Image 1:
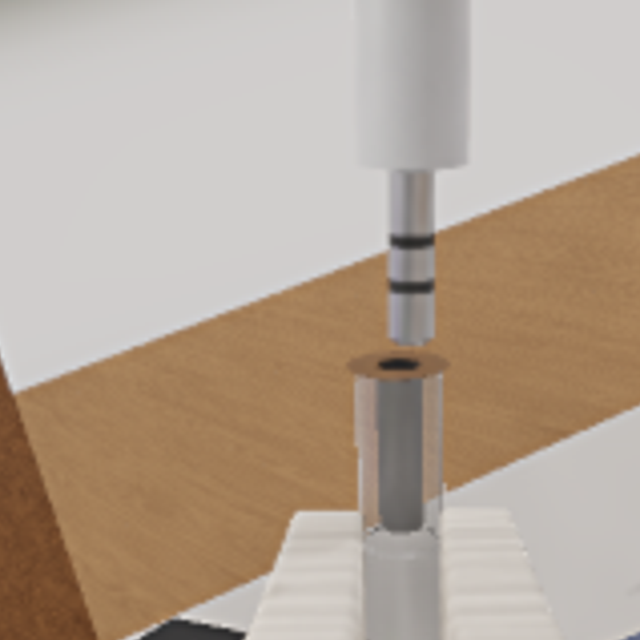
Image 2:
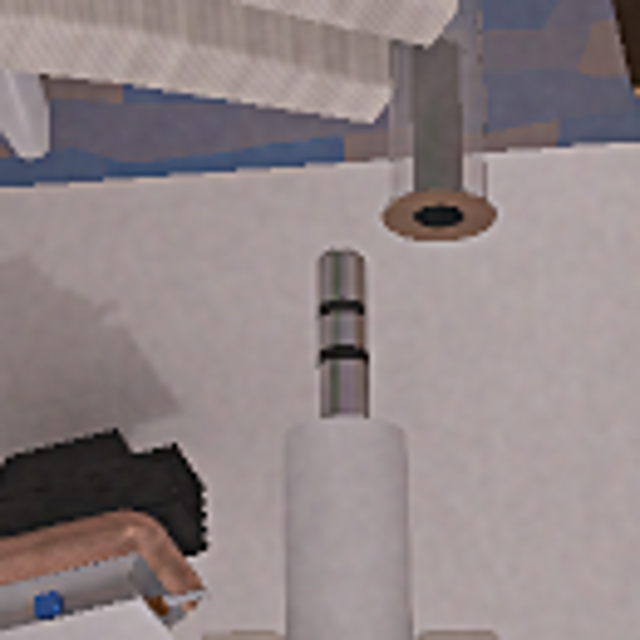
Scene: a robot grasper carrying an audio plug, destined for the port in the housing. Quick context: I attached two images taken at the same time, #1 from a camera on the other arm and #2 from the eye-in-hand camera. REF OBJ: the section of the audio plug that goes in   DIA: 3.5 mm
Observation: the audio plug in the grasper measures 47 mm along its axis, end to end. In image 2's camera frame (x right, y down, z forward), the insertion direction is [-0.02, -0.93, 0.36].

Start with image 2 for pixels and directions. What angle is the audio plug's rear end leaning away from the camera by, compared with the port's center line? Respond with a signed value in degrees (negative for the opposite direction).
1

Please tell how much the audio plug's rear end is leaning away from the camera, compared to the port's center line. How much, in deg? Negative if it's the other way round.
1

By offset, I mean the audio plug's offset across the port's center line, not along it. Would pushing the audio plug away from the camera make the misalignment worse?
No

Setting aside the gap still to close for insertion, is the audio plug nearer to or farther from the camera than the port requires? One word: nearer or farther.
nearer

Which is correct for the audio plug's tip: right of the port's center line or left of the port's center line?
left
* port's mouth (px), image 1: [398, 365]
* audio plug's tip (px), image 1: [411, 343]
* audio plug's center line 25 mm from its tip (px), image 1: [412, 13]
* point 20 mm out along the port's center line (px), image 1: [394, 121]
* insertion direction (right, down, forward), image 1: [0.02, 0.96, 0.28]
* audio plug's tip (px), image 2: [341, 255]
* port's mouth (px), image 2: [439, 216]
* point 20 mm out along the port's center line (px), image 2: [445, 471]
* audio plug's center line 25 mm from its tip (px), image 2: [348, 589]
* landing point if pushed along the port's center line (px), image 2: [340, 206]
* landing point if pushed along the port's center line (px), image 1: [412, 391]

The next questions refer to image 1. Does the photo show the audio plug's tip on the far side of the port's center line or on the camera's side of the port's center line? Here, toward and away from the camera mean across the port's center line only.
camera's side
